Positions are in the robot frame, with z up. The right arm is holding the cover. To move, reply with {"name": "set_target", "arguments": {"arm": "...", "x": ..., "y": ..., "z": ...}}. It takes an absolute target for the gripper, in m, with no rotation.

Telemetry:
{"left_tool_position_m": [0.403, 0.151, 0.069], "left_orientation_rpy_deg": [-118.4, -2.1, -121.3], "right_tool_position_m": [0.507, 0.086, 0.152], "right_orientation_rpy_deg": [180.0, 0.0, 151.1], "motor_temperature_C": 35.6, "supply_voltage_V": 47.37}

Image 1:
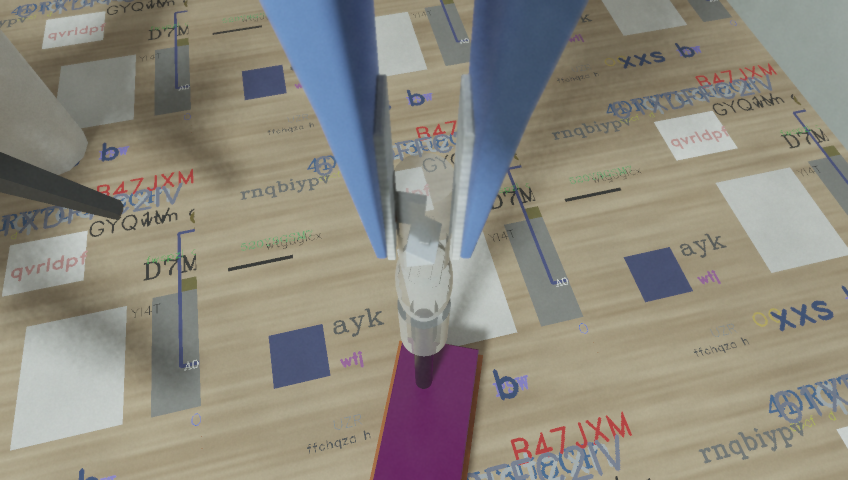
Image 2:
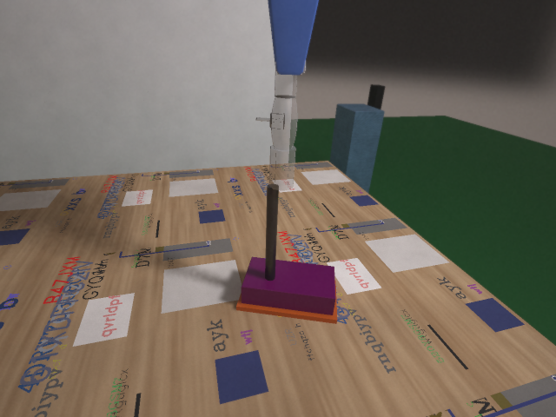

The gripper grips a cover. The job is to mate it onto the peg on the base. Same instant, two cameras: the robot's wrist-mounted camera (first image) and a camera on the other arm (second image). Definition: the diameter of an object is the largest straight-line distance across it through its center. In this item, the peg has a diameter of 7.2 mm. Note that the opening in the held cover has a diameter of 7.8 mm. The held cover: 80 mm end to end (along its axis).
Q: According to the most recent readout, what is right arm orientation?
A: [180.0, 0.0, 151.1]
